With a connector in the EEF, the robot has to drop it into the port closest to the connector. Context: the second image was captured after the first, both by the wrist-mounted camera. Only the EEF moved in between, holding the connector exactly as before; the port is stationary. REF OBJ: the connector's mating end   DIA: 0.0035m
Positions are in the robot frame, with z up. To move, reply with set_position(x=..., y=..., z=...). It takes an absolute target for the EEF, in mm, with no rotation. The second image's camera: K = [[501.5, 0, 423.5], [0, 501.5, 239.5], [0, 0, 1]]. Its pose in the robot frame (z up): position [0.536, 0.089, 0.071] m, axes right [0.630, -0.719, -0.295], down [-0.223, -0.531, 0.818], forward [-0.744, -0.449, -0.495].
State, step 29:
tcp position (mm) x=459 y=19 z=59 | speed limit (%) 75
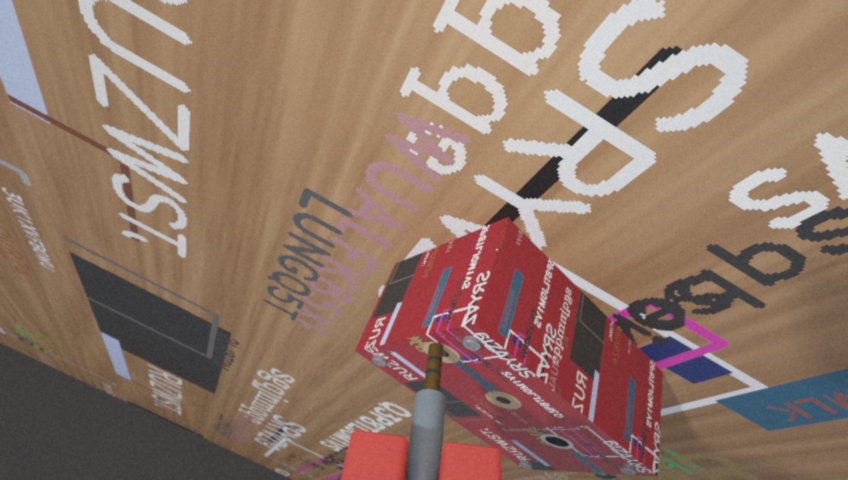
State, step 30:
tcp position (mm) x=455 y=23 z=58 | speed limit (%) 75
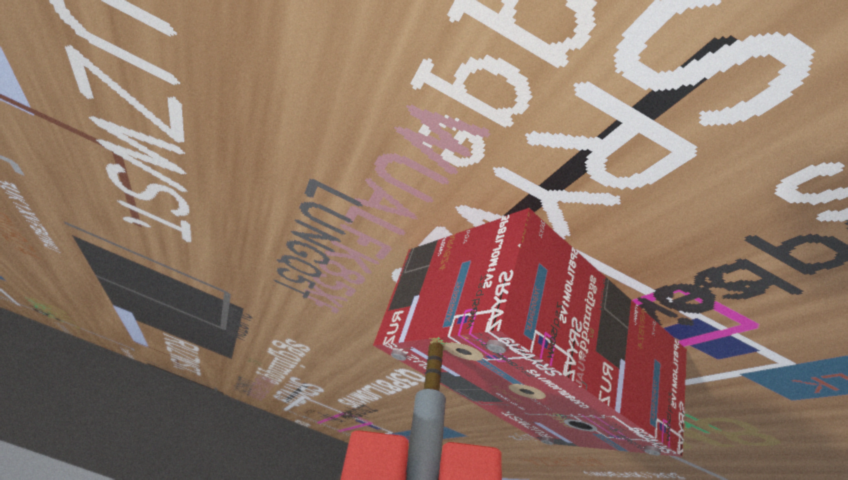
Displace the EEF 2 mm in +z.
set_position(x=455, y=23, z=60)
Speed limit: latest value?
75%
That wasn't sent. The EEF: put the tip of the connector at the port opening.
set_position(x=459, y=18, z=57)
